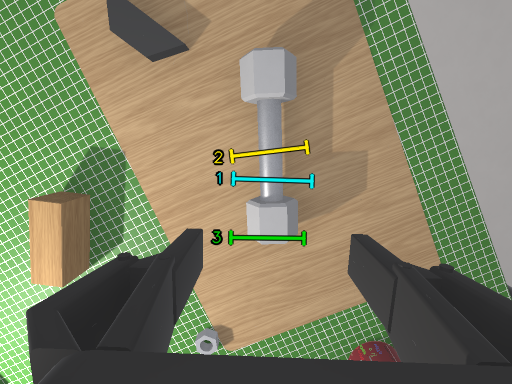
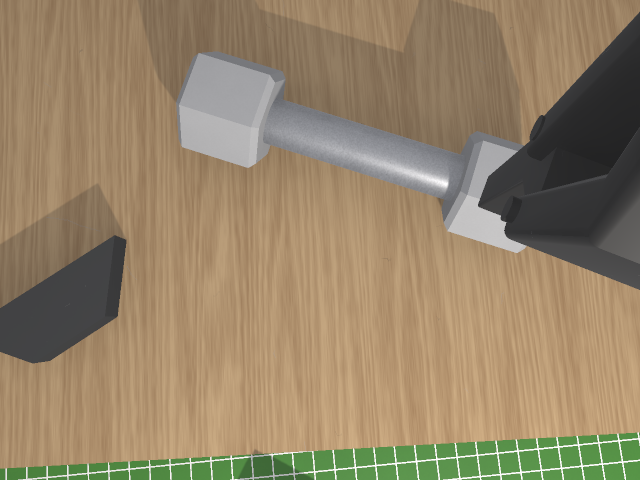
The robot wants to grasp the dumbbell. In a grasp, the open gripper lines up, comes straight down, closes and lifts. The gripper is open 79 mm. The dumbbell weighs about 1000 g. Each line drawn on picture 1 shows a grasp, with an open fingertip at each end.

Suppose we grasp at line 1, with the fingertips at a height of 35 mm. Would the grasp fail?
Yes.
